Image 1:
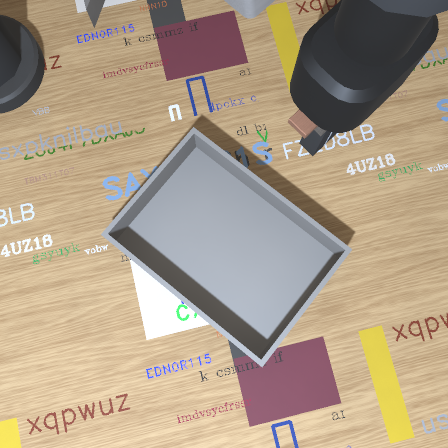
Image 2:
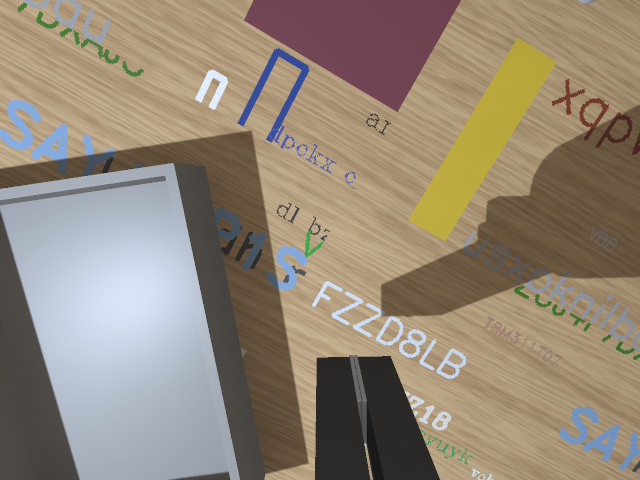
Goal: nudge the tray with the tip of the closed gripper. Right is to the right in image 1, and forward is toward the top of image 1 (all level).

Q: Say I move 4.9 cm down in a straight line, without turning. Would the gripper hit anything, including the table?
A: Yes
